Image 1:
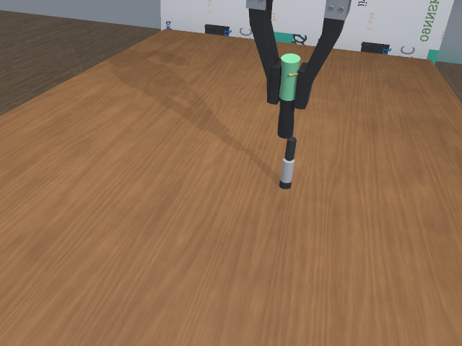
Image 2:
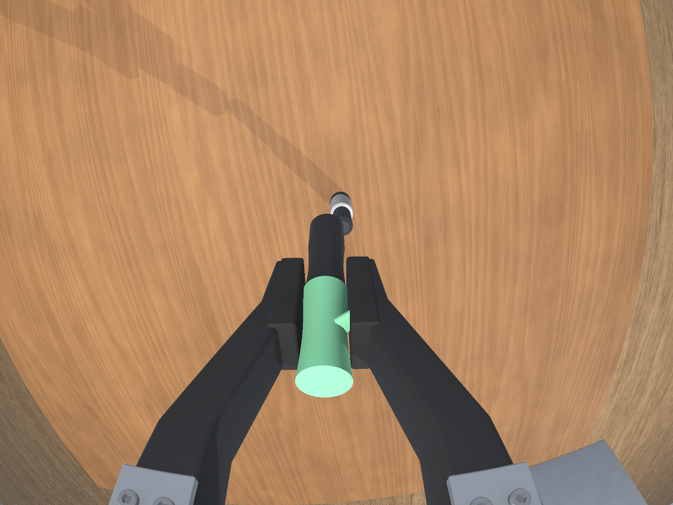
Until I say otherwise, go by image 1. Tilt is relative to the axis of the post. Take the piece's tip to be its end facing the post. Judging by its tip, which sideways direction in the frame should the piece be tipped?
Left

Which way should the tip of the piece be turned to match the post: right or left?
Left

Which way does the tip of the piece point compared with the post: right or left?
Right

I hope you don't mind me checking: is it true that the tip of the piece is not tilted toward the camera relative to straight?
Yes

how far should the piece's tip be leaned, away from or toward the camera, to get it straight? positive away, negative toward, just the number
-15°

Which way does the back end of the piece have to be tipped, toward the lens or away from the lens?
Away from the lens

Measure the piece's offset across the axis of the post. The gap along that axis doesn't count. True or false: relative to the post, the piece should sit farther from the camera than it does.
False

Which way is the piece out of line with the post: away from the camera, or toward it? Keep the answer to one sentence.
It is out of line away from the camera.

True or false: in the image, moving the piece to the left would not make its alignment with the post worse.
False
